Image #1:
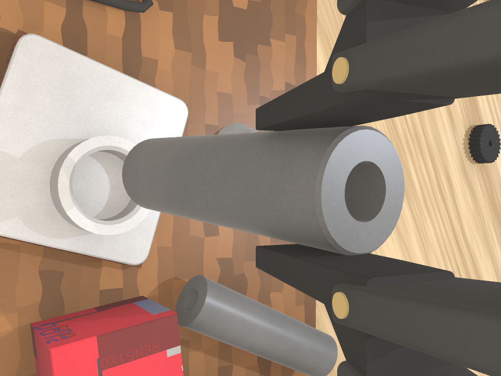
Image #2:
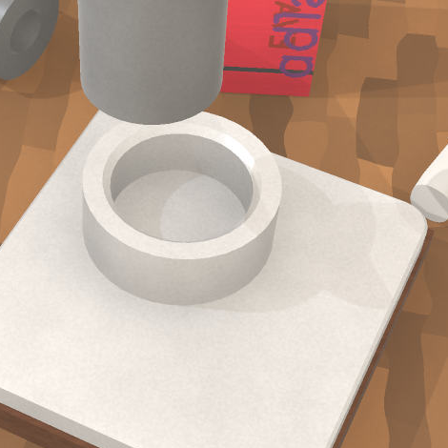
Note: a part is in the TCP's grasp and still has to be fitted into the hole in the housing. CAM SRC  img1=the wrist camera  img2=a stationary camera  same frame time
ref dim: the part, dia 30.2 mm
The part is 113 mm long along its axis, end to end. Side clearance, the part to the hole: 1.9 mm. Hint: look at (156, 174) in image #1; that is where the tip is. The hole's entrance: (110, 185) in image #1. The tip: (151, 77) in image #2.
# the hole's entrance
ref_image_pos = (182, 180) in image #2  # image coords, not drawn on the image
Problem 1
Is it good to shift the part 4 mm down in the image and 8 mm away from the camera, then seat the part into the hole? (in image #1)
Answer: No. That move goes the wrong way. Tilt the part's rear end 3 degrees up in the image, pivoting on its tip. Move the part 4 mm down in the image and 8 mm toward the camera. Then guide it straight in.

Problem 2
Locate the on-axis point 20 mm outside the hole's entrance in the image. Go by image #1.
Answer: (124, 185)

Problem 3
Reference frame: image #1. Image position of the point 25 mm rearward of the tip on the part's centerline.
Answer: (184, 176)

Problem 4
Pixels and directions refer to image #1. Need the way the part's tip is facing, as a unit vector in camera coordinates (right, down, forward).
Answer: [-0.58, -0.06, 0.81]

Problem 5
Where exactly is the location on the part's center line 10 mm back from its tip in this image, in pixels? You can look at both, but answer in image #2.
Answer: (152, 40)

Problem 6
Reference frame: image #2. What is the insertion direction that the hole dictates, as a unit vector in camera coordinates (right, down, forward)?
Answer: [-0.02, 0.63, 0.78]

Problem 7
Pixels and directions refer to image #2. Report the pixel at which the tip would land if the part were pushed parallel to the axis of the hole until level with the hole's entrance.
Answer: (145, 190)

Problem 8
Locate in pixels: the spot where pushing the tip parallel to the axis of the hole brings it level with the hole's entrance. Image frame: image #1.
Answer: (126, 176)

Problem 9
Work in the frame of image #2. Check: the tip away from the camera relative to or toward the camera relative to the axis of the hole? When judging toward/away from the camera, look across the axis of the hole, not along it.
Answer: Toward

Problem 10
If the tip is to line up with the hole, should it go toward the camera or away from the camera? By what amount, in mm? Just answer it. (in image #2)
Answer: Away, 4 mm
